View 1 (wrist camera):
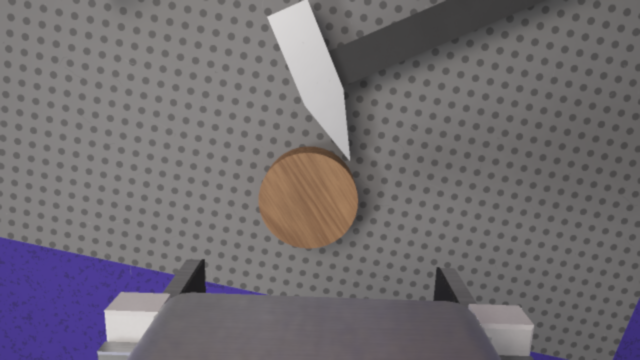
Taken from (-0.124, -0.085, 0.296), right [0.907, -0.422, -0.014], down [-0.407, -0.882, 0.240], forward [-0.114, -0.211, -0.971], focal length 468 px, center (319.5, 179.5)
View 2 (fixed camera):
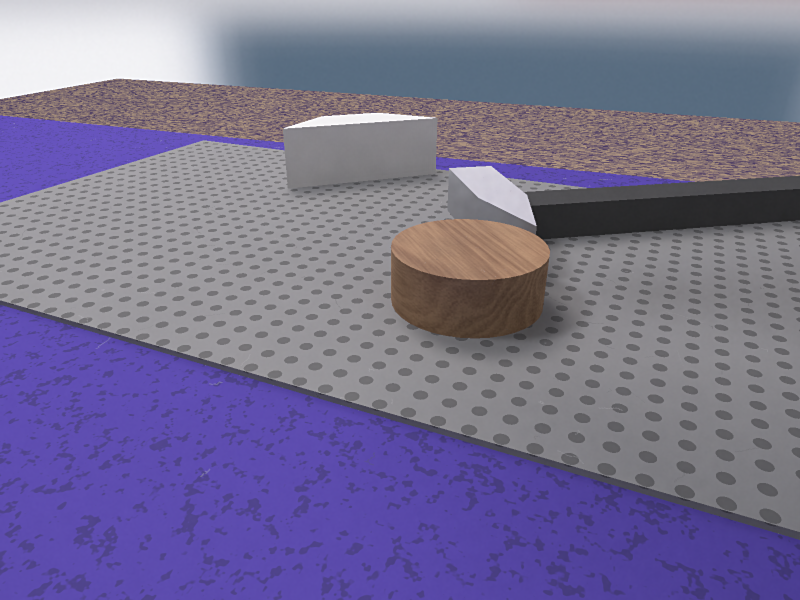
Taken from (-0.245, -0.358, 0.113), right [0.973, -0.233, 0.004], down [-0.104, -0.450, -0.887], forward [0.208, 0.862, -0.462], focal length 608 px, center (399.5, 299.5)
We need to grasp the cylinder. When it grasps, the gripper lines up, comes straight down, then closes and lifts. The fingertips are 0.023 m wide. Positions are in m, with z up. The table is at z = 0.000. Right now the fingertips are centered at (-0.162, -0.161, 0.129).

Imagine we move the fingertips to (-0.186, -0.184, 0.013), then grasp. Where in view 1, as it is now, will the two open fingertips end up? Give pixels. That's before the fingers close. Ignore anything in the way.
(235, 246) and (373, 251)

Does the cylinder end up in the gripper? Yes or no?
No

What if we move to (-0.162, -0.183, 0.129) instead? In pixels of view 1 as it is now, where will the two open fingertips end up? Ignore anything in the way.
(231, 330) and (453, 338)

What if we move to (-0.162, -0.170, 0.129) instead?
(217, 305) and (443, 313)
